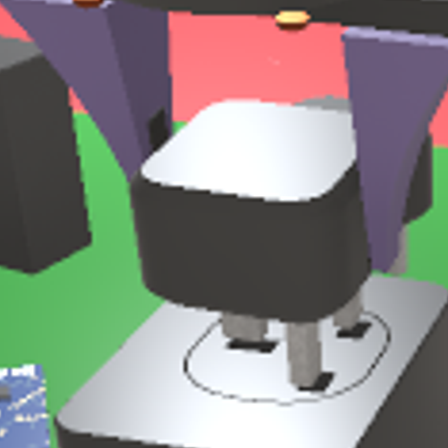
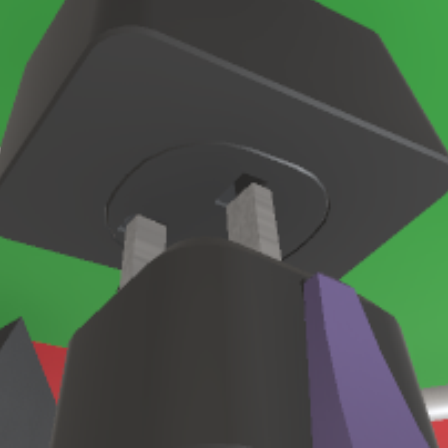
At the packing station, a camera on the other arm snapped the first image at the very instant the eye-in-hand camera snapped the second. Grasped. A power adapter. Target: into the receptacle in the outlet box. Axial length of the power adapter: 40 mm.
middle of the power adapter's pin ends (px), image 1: [281, 341]
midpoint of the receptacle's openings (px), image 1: [288, 348]
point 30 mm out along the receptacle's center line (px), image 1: [277, 203]
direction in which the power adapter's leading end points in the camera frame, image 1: [0.00, 0.79, 0.62]
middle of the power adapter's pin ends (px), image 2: [223, 218]
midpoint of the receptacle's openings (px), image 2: [218, 215]
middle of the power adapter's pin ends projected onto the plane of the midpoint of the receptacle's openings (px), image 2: [223, 211]
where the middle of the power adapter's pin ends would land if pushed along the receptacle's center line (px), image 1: [282, 347]

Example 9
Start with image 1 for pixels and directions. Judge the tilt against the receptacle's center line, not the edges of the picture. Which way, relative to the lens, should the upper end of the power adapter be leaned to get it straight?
Away from the lens

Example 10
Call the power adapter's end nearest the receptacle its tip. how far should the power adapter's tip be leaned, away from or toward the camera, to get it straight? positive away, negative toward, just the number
-4°

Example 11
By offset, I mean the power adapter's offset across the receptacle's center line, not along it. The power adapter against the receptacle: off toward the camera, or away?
away

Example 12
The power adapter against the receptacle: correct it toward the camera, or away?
toward the camera
